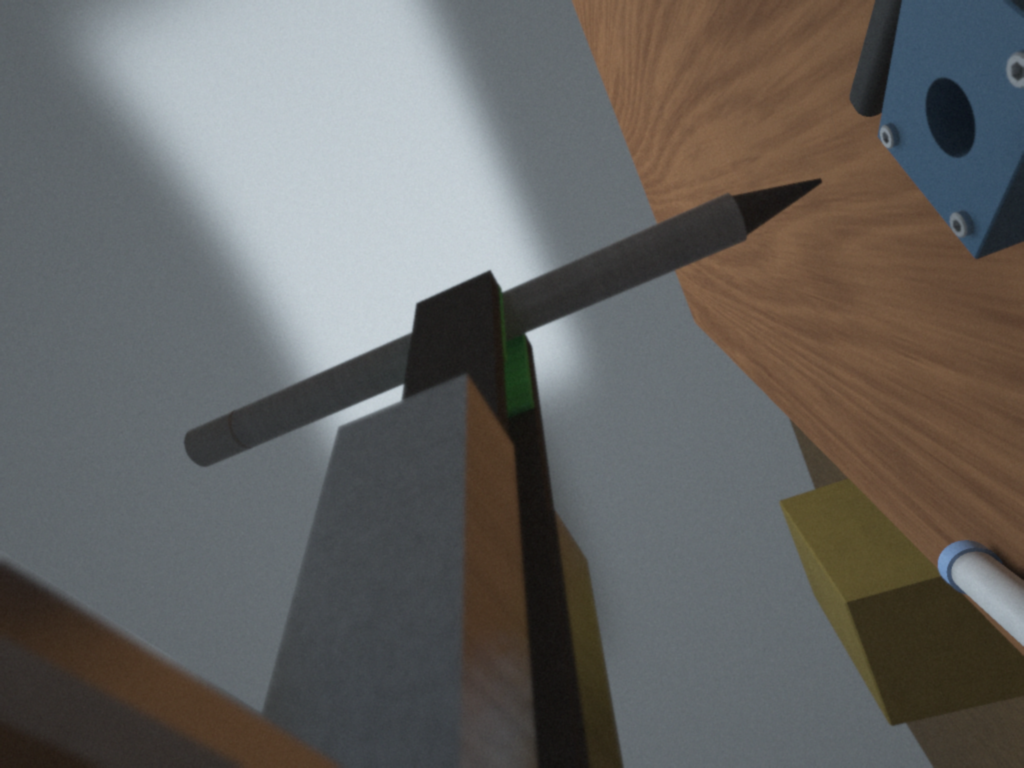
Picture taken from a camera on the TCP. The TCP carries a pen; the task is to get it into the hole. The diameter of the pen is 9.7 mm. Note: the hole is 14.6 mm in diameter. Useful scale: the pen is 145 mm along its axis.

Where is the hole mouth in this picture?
x=949, y=118
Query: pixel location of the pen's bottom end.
x=821, y=180
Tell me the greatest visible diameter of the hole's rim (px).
82 px
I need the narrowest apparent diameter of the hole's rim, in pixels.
47 px
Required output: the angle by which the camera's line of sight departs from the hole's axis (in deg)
64 degrees
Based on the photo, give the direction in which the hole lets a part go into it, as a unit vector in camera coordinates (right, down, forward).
[0.91, -0.36, -0.22]
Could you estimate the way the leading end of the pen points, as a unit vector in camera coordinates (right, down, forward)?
[0.90, -0.36, -0.22]
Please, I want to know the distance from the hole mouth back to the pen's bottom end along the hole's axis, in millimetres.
24 mm
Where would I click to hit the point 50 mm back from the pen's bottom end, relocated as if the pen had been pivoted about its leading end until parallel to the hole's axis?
x=569, y=288
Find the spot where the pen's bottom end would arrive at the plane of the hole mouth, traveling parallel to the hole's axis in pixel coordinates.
x=957, y=122
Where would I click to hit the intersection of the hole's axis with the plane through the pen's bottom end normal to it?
x=815, y=176
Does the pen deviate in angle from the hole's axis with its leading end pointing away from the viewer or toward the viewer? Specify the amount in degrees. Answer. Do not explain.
0 degrees
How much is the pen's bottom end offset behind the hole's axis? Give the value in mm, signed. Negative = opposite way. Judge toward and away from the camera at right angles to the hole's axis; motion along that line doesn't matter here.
-2
